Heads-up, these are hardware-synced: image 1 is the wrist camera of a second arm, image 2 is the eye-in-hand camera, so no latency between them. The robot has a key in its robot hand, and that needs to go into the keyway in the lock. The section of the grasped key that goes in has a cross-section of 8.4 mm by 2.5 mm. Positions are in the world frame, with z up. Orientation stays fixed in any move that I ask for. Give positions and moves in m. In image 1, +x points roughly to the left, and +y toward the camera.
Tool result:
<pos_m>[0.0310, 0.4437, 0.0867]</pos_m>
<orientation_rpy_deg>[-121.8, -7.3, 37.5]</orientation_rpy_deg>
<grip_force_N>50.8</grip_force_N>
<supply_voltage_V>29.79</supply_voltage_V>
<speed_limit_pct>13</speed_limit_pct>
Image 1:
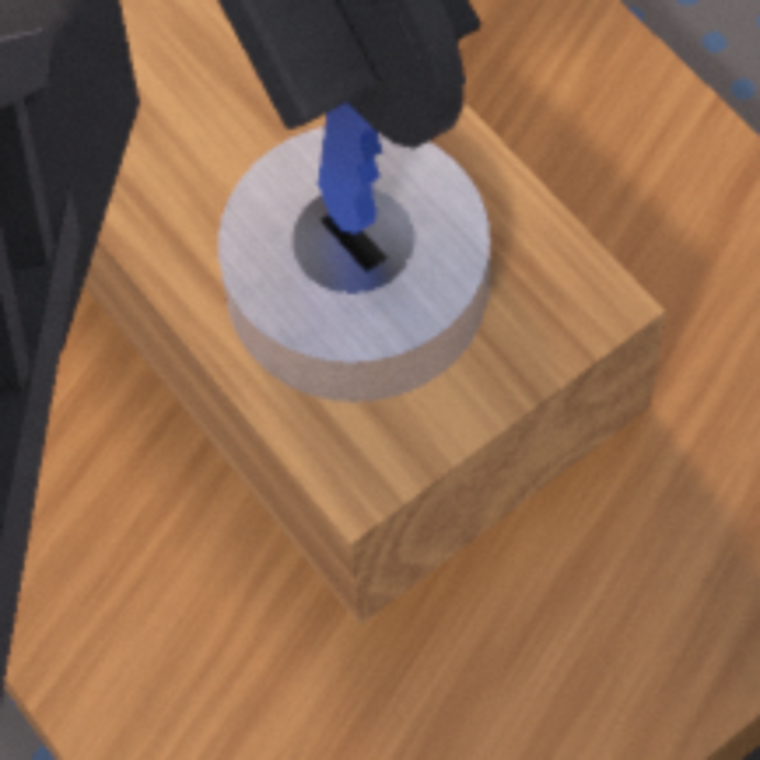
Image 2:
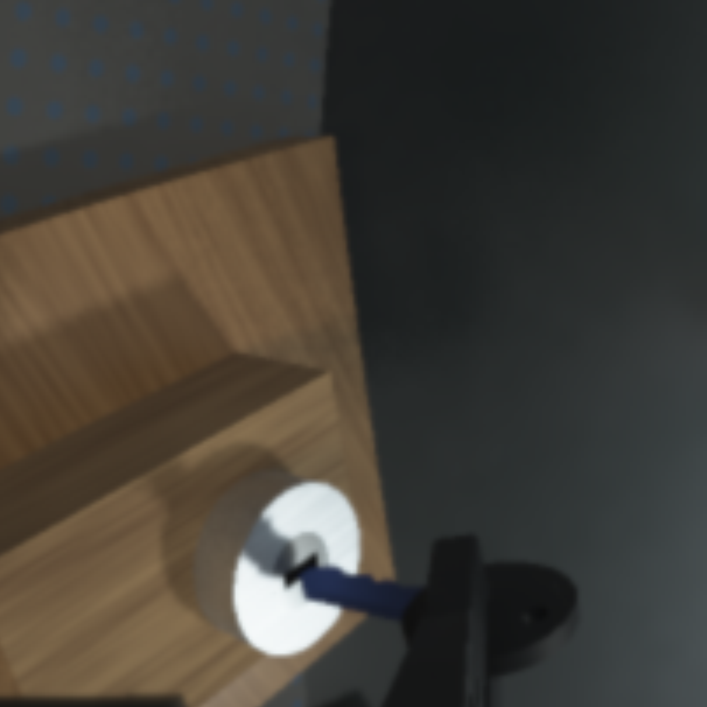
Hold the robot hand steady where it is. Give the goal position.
[0.0310, 0.4437, 0.0867]
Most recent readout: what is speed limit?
13%
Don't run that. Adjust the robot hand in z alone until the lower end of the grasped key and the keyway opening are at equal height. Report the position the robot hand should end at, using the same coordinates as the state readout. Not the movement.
[0.0310, 0.4437, 0.0840]
